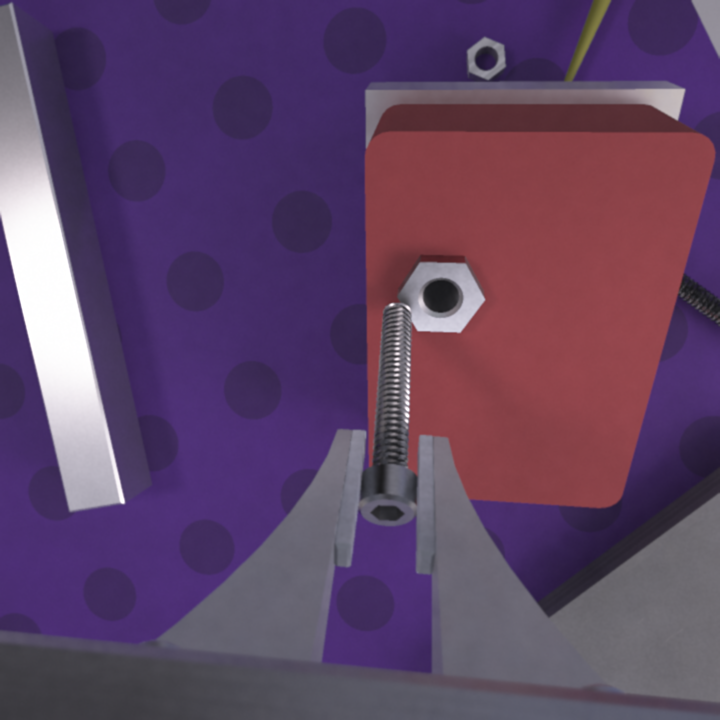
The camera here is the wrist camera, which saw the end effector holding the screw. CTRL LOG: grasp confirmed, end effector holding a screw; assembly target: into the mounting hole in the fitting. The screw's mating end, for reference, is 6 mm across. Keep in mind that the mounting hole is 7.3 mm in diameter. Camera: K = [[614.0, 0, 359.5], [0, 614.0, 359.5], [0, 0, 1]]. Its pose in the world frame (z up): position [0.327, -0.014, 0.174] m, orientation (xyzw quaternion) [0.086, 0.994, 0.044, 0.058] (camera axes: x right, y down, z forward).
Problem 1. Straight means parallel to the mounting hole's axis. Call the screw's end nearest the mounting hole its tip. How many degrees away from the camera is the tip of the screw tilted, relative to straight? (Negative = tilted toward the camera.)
-16°
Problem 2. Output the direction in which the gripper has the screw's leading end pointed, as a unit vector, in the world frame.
[-0.11, -0.66, -0.75]
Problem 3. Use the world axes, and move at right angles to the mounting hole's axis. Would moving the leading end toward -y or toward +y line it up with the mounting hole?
-y
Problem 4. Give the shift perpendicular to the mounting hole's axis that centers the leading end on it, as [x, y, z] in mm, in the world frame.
[-8.9, -0.9, 1.3]
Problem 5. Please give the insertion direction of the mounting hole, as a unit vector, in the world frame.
[-0.09, -0.42, -0.90]
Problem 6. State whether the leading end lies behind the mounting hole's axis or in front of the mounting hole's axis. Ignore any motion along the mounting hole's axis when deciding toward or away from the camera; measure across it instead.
behind
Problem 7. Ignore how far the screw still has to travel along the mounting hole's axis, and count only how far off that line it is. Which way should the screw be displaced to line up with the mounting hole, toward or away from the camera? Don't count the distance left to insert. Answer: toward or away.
toward
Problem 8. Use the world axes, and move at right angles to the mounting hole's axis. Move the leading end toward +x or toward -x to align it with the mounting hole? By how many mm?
8.9 mm -x
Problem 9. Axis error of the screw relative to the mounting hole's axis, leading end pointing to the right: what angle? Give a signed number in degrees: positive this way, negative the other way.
-2
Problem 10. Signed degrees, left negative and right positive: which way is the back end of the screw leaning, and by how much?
+2°
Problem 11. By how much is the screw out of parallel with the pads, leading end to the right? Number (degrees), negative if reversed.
-1
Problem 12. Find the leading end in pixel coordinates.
(397, 312)
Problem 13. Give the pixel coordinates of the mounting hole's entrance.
(440, 298)
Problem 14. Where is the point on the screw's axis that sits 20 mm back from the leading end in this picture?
(393, 388)
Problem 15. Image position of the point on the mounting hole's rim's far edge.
(439, 314)
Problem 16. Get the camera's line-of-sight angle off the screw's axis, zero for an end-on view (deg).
43
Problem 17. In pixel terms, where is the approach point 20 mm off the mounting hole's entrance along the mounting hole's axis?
(440, 348)
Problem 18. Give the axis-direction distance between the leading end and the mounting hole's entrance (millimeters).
0.9
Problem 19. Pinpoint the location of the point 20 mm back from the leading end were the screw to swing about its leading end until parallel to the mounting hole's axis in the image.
(390, 364)
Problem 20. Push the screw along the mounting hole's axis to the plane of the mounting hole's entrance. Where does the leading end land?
(397, 310)
